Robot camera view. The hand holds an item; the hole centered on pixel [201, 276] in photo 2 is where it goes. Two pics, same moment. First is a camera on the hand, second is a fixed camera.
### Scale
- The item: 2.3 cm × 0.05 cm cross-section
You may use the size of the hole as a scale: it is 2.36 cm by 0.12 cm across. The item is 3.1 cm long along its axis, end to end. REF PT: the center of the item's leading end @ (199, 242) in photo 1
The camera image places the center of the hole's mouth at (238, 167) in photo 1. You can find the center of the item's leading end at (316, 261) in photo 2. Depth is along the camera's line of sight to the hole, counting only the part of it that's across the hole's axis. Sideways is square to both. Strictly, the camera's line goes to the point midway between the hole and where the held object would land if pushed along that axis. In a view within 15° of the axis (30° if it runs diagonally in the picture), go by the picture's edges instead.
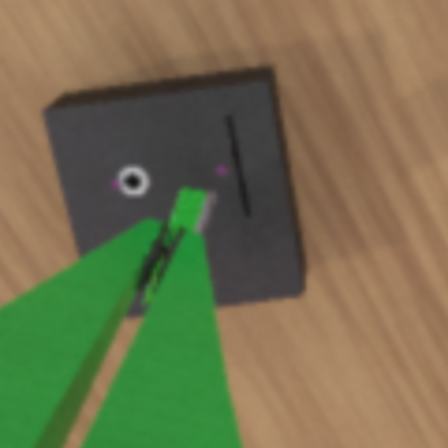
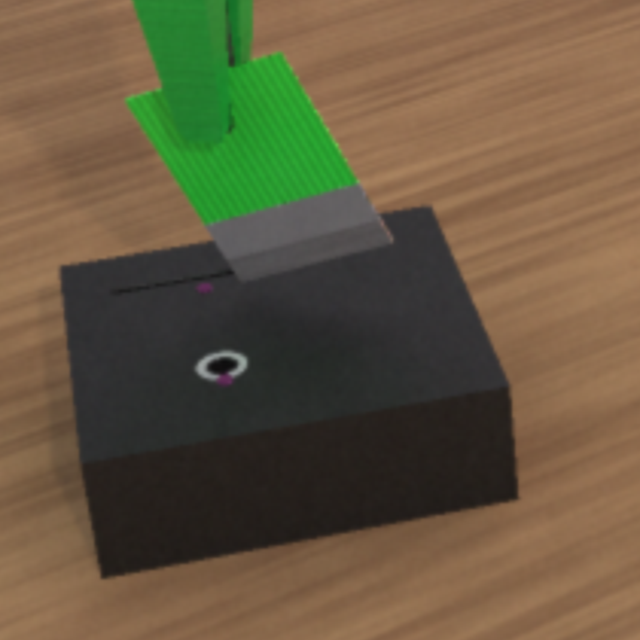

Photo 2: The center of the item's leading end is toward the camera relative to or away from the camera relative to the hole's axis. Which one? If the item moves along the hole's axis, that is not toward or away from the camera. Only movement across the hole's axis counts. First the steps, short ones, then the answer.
Photo 2: leading end at (316, 261), hole at (201, 276)
Photo 1: leading end at (199, 242), hole at (238, 167)
Let g be the gap along the axis, d the offset away from photo 2's camera, and s the offset to the right in photo 2
s ≈ 15.1 mm
In photo 2 it looks -0.3 mm out along the axis: 0.88 g + 0.48 d - 0.01 s = -0.3
In photo 1 it looks -2.2 mm across the axis (right is positive): 0.9 d + 0.43 s = -2.2
Solving: g = 5.1 mm, d = -9.7 mm
Final answer: Toward
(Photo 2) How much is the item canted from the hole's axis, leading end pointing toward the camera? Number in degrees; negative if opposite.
-2
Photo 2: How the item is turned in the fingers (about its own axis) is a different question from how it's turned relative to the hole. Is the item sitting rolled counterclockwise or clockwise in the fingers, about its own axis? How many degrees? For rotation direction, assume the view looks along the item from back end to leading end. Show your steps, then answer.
Across its leading end, its midline runs from (244, 280) to (390, 242)
Square in the fingers, that would run from (244, 282) to (390, 241)
So it's rolled about 2° clockwise
Final answer: Clockwise, 2°
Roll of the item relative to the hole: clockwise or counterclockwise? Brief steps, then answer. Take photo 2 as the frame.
Across its leading end, its midline runs from (244, 280) to (390, 242)
Matched to the hole, that would run from (241, 302) to (391, 221)
So it's rolled about 26° clockwise
Final answer: Clockwise
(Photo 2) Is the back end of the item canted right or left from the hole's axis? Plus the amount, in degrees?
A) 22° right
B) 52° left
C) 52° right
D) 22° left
D
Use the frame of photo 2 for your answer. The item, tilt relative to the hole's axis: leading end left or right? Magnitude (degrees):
Right, 22°
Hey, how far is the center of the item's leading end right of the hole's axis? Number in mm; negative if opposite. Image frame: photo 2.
15.1
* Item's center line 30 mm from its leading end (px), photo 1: (164, 245)
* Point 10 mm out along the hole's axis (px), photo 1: (233, 182)
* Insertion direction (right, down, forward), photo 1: [-0.01, -0.32, 0.95]
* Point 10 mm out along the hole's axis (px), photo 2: (192, 210)
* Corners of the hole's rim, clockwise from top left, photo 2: (112, 289), (288, 259), (289, 263), (113, 293)
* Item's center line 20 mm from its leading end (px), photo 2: (243, 143)
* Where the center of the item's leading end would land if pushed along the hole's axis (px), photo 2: (320, 296)
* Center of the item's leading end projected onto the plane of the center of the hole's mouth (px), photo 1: (203, 233)
